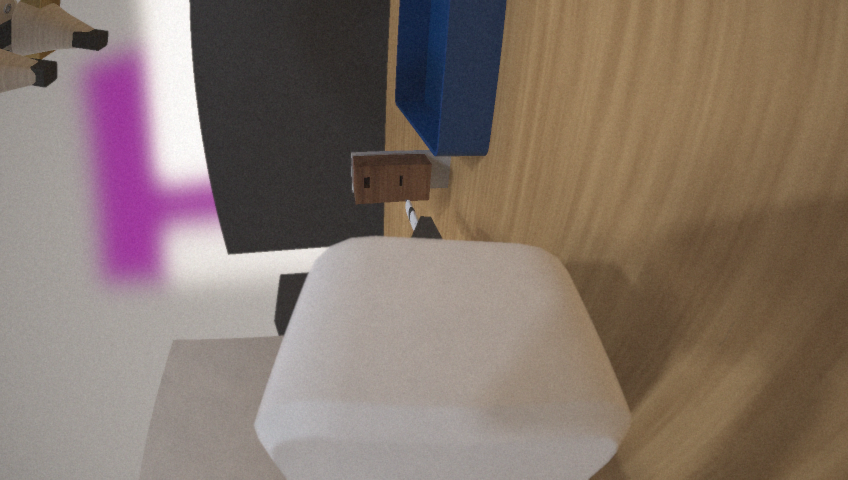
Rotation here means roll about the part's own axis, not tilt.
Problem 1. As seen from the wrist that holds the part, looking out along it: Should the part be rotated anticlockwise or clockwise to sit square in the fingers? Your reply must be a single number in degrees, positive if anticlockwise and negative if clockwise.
-10.7
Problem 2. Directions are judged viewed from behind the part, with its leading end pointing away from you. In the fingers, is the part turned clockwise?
no
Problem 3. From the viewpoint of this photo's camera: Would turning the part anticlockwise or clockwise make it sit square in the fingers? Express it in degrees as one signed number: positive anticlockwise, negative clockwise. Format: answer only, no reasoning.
-10.7
